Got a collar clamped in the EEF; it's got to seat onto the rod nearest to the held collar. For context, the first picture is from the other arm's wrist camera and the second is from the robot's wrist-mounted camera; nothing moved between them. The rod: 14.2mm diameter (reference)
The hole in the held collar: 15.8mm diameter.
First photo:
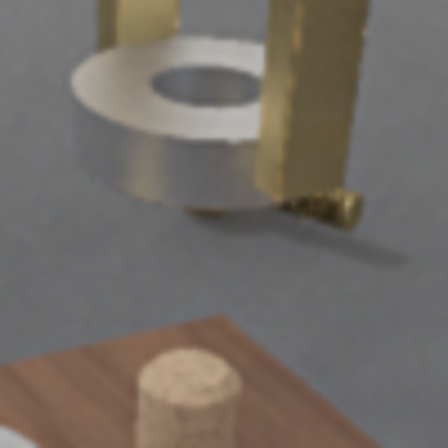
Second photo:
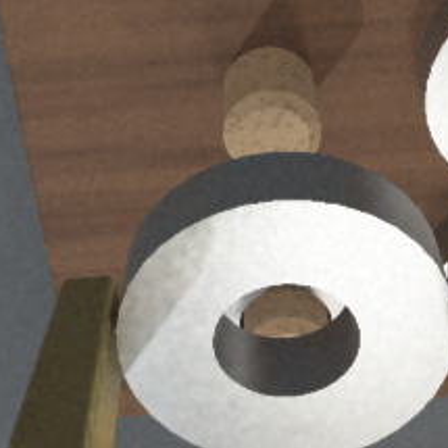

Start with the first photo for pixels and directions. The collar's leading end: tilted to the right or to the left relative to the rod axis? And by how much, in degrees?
0°
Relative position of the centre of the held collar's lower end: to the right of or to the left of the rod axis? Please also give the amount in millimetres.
0.3 mm right
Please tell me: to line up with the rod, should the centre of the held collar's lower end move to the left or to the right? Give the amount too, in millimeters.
0.3 mm left
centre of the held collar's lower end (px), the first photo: (205, 152)
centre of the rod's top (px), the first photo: (190, 368)
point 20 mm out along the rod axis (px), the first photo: (198, 240)
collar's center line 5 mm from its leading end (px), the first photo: (207, 118)
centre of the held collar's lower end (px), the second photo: (282, 285)
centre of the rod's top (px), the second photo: (272, 139)
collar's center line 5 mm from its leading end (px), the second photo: (284, 313)
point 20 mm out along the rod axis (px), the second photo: (278, 221)
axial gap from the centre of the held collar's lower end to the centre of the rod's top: 33.0 mm
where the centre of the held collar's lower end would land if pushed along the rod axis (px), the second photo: (272, 137)
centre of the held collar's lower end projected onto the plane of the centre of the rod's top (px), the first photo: (192, 367)
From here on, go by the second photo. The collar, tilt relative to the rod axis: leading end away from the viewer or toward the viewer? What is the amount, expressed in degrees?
0°
